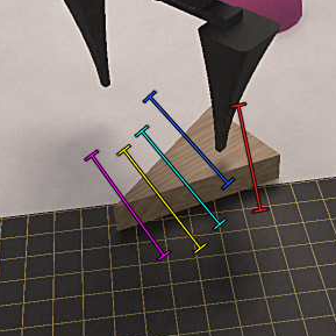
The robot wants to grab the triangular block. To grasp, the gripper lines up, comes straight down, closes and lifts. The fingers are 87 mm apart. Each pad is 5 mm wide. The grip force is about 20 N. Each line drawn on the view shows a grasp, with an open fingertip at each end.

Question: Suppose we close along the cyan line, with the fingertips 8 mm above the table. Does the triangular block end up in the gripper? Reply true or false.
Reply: true
